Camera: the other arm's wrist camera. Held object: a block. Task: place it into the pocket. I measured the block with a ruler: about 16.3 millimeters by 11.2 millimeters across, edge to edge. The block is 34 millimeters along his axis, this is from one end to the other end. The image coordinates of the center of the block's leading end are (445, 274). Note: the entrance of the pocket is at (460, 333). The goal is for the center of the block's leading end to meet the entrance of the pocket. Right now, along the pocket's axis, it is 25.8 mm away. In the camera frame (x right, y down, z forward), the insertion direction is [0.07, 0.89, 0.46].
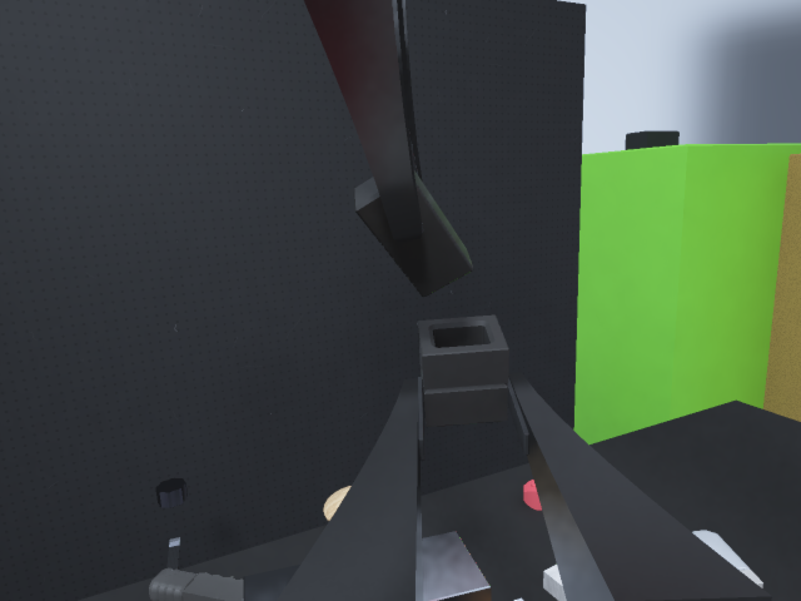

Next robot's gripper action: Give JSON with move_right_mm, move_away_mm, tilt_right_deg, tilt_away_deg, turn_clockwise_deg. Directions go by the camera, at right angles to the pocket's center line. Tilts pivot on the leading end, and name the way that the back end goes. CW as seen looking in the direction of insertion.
{"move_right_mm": 3.9, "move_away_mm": 10.3, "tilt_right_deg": 27, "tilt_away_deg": 15, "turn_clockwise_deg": 0}

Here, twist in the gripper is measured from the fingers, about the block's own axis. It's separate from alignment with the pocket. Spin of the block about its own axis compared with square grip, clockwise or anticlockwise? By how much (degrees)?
Anticlockwise, 3°

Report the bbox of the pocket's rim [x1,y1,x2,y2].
[432, 322, 491, 345]

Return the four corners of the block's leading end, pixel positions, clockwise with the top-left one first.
(421, 276), (465, 252), (471, 271), (426, 296)

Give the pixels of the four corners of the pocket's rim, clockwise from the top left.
(432, 326), (484, 322), (491, 341), (435, 345)

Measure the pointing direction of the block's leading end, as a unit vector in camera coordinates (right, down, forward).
[0.53, 0.64, 0.56]

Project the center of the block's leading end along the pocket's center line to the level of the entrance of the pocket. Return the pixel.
(448, 351)
